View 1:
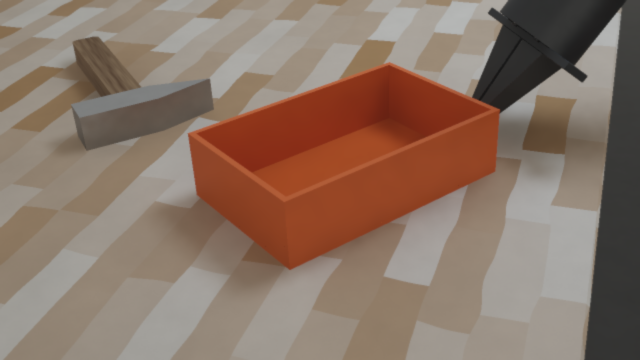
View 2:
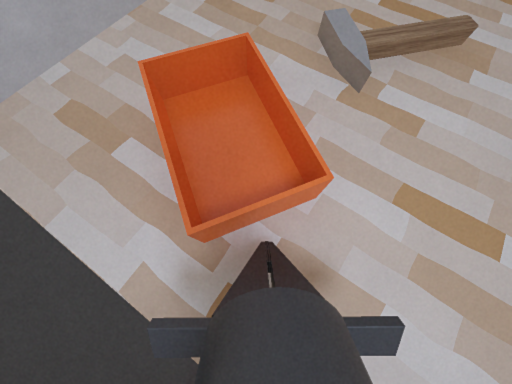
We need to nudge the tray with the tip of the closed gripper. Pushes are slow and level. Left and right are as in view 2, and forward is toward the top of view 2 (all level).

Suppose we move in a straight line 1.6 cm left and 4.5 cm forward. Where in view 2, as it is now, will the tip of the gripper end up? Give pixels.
(248, 196)

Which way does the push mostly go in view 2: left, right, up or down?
up

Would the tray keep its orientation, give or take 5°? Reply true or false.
true

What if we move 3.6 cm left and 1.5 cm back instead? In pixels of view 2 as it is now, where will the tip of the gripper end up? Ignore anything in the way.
(222, 265)

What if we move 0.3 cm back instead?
(266, 249)

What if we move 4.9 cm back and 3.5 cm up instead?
(271, 323)
